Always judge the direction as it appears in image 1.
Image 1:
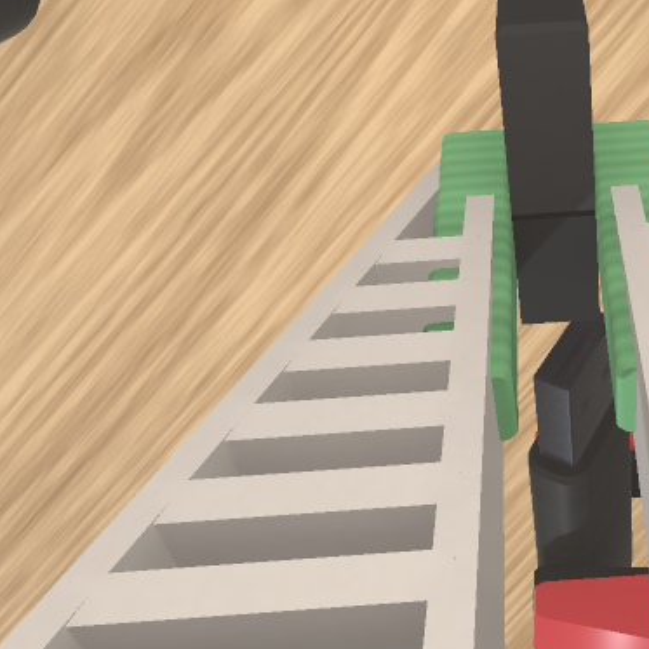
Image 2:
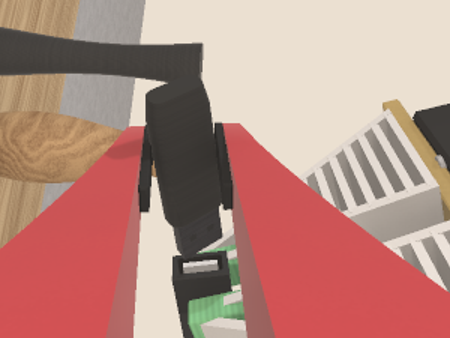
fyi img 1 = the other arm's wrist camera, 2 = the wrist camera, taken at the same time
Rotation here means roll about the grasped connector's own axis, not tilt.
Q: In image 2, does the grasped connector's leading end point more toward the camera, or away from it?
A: away
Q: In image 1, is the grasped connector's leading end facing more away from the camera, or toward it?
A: toward
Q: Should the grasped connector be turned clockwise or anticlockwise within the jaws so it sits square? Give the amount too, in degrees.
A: anticlockwise, 29.3 degrees
